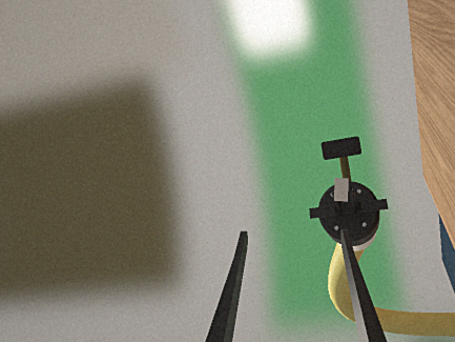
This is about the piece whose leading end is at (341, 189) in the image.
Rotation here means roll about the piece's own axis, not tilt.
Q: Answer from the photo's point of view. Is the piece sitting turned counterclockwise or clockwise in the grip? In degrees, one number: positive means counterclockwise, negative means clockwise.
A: -11

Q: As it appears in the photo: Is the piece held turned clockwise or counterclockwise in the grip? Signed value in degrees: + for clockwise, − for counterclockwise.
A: 11

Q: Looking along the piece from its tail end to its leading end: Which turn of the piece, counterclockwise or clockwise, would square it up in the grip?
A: Clockwise
